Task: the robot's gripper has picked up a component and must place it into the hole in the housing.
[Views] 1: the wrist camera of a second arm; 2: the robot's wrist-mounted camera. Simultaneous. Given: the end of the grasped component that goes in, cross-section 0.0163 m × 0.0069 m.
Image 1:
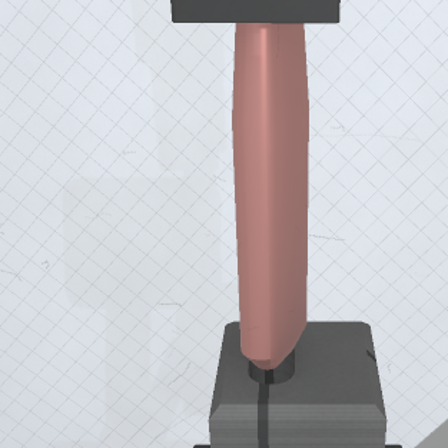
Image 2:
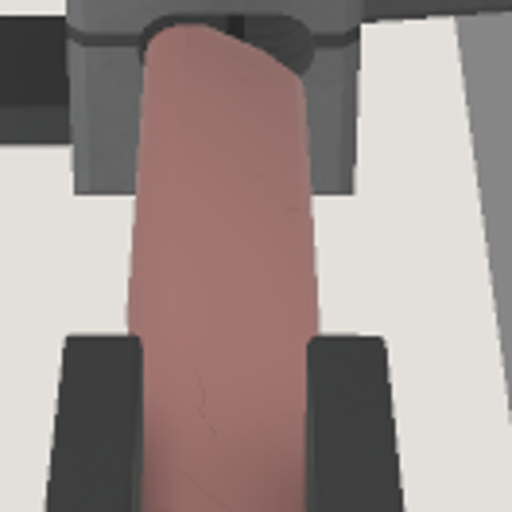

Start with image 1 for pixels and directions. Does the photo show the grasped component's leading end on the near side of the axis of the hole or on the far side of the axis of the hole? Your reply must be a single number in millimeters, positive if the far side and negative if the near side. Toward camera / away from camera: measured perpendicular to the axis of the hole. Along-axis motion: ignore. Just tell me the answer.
-0.1

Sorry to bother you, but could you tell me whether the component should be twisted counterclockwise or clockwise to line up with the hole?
Counterclockwise

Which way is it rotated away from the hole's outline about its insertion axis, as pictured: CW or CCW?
CW

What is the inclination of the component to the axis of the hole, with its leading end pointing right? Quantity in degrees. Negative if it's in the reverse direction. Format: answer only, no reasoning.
-0.2
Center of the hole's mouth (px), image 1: (272, 355)
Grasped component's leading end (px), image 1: (275, 354)
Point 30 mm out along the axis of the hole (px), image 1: (269, 193)
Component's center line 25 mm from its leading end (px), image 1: (273, 222)
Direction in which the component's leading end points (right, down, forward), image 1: [0.00, 0.89, 0.46]
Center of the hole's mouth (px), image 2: (226, 49)
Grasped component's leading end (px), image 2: (225, 54)
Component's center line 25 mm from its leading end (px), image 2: (225, 206)
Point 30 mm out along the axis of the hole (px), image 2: (227, 234)
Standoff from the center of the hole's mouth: 0.2 mm
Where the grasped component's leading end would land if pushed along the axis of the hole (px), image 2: (225, 53)
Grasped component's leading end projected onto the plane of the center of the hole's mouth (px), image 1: (275, 355)
